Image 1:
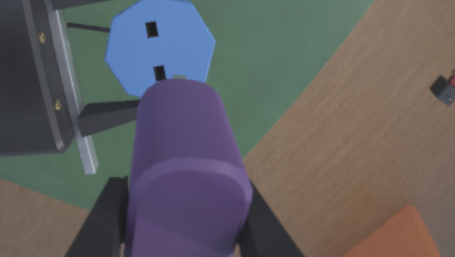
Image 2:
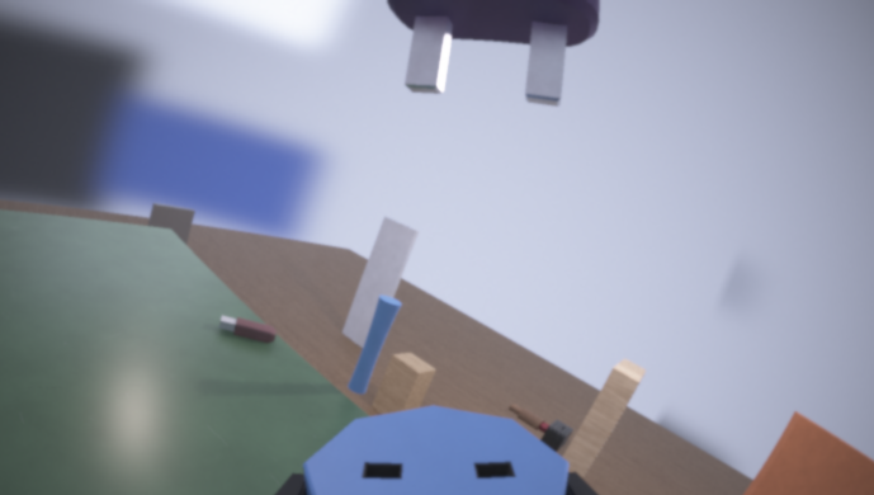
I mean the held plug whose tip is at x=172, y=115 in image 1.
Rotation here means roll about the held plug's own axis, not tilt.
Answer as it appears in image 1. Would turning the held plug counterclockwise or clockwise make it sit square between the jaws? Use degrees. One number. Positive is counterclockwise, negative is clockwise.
+6

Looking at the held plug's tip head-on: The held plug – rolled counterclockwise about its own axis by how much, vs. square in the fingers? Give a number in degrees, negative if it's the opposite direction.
+6

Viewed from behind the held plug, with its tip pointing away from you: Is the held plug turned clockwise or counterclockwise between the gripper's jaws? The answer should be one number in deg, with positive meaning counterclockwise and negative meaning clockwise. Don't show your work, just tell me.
-6

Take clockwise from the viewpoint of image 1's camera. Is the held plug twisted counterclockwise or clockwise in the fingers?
clockwise
